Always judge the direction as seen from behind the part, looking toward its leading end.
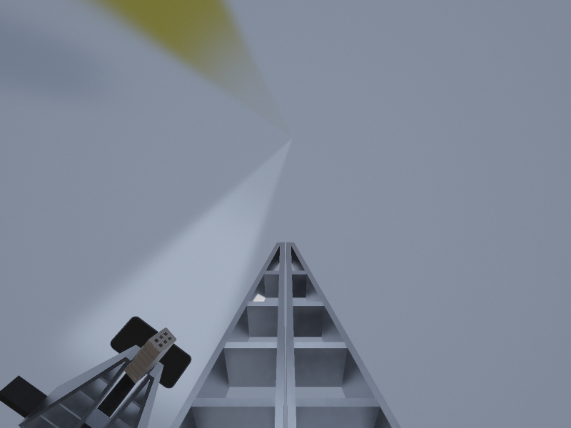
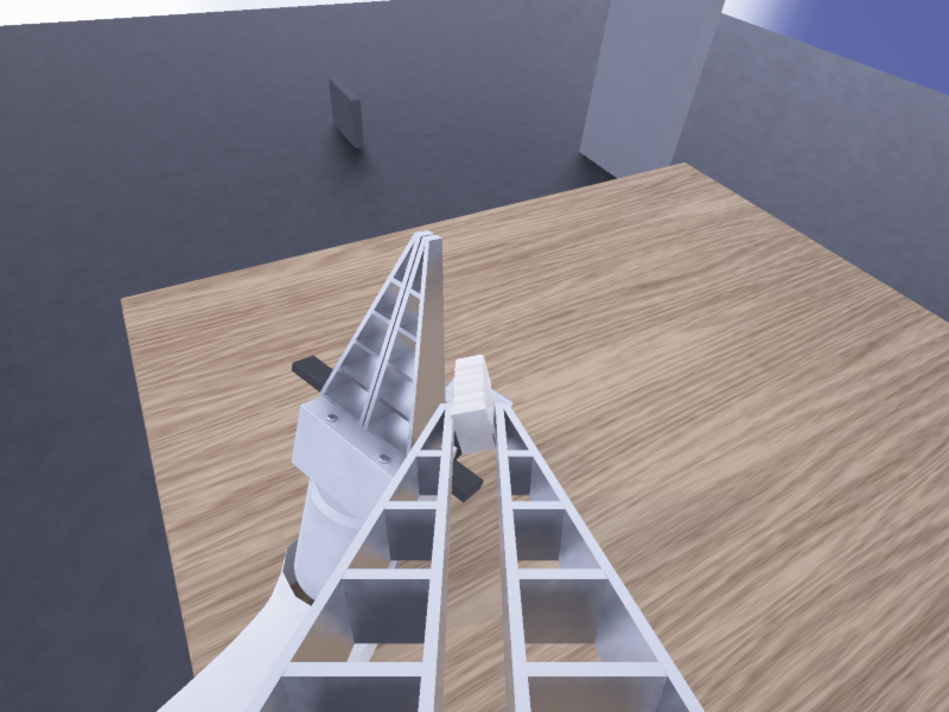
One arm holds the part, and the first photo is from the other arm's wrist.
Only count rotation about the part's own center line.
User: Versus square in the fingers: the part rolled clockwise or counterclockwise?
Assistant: Counterclockwise
